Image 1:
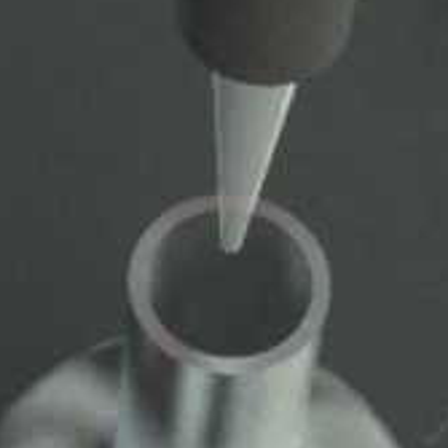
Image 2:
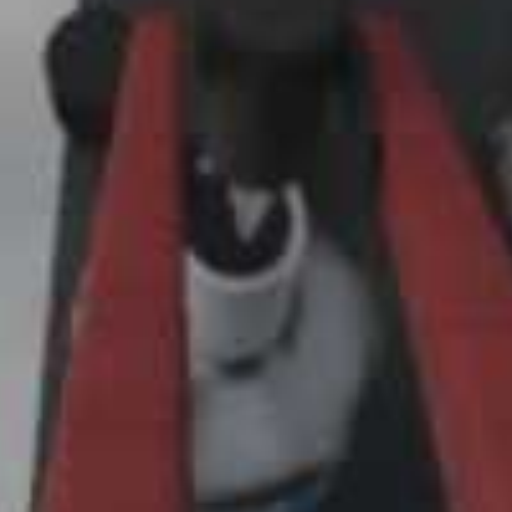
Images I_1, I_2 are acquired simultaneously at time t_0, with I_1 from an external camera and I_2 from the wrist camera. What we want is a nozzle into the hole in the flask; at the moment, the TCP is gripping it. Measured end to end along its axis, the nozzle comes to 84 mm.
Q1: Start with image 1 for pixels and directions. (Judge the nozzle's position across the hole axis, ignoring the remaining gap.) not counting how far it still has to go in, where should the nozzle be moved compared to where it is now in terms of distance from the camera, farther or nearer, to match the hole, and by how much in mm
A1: nearer, 3.0 mm
